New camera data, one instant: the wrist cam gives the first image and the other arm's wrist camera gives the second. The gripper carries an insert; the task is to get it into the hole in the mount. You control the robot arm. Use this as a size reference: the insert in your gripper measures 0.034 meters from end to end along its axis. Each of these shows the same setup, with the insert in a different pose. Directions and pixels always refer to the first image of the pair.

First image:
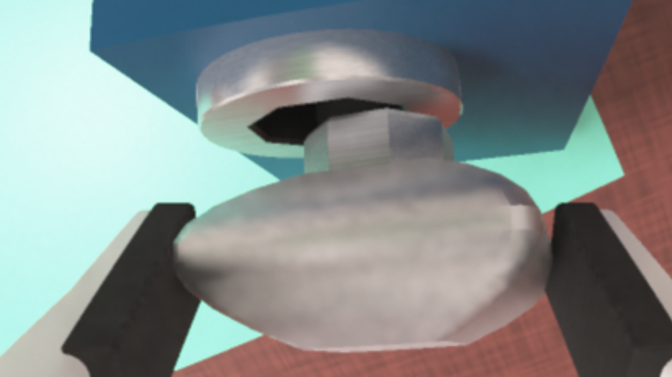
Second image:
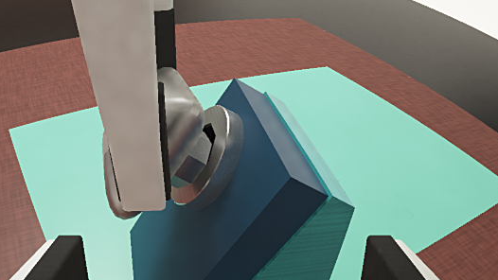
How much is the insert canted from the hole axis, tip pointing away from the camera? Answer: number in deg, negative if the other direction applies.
4
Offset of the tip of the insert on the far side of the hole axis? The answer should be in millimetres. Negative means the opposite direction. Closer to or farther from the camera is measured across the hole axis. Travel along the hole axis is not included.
-1.3
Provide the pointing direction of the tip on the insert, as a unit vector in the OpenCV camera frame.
[-0.04, -0.97, 0.26]

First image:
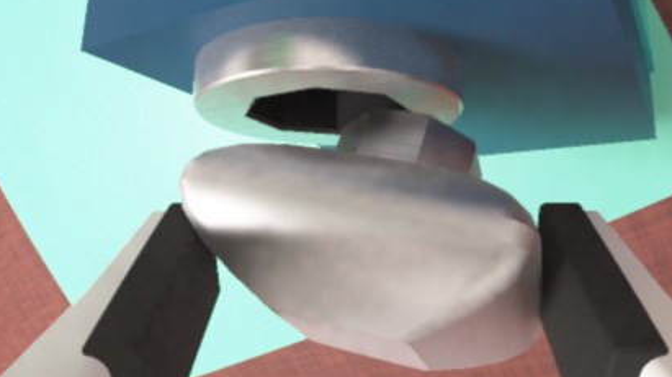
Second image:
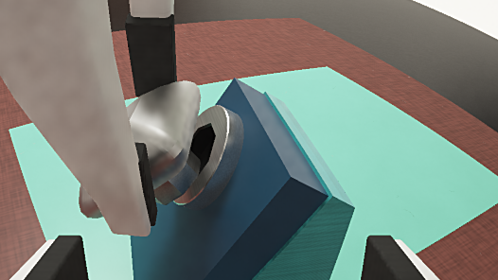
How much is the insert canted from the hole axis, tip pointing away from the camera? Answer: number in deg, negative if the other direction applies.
12
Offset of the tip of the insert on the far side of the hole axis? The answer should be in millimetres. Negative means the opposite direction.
2.9
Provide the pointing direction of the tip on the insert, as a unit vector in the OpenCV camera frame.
[0.29, -0.89, 0.36]
